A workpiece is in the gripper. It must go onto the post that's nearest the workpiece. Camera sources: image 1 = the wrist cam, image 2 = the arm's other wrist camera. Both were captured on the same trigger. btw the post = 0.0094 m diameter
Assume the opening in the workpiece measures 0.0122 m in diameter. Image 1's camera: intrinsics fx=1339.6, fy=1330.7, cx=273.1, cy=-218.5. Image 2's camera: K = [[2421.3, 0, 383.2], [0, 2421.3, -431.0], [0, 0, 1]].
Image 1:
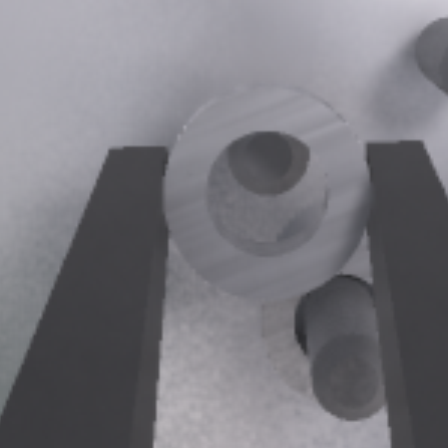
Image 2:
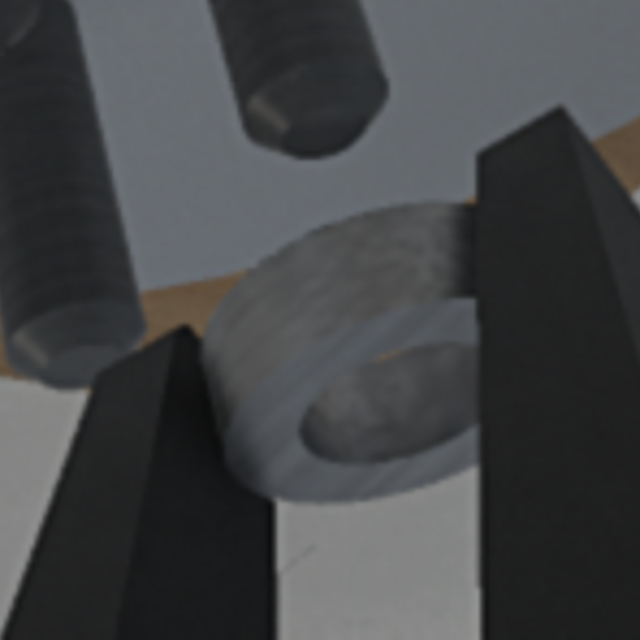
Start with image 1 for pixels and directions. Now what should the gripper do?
It's lined up and straight, so slide it straight on.
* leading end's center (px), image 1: (267, 182)
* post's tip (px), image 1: (268, 156)
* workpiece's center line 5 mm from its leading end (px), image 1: (267, 190)
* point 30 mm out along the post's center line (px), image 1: (269, 208)
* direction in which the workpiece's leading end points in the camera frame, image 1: [0.00, 0.12, 0.99]
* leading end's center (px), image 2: (375, 306)
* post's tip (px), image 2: (324, 133)
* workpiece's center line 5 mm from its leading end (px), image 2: (399, 384)
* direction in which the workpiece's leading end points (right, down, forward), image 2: [-0.27, -0.65, 0.71]
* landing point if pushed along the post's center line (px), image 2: (321, 127)
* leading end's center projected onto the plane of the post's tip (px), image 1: (267, 162)

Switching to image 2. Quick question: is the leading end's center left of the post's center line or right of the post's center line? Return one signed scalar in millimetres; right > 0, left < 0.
0
